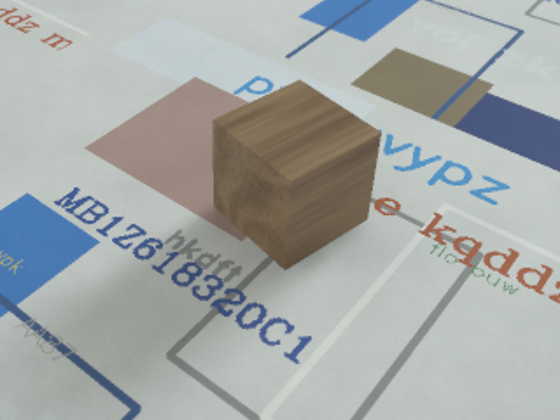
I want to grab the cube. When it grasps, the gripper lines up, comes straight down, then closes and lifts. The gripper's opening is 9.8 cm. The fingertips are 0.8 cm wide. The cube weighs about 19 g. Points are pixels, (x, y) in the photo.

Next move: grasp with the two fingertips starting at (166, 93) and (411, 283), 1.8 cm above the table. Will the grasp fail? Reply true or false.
false
